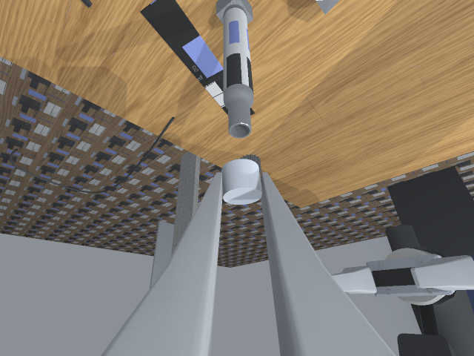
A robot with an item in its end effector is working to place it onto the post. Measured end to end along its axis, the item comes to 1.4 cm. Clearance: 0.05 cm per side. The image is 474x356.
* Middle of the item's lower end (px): [240, 169]
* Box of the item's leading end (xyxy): [221, 158, 258, 178]
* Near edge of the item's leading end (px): [239, 158]
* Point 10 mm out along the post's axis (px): [240, 147]
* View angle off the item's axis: 58°
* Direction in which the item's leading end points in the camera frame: [-0.08, -0.86, 0.50]
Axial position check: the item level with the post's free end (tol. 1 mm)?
No
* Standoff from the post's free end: 20.6 mm
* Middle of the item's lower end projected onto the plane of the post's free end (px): [238, 134]
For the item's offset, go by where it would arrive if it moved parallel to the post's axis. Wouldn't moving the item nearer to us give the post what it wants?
Yes
